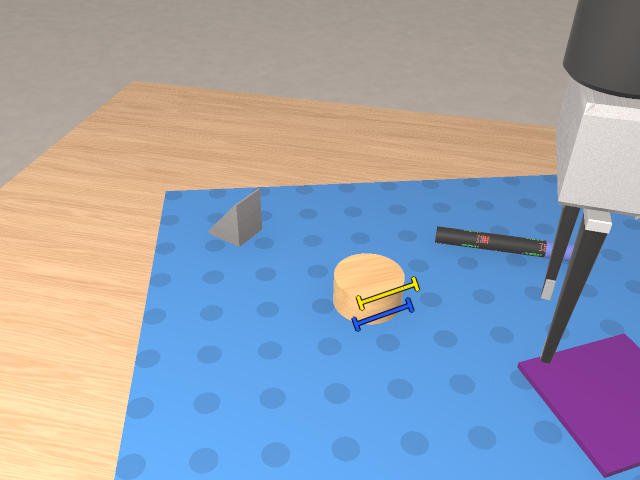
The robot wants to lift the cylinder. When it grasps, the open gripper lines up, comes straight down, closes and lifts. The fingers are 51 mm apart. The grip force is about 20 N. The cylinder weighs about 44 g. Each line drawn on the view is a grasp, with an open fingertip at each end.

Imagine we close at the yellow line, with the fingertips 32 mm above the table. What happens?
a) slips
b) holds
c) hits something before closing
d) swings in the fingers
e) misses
e
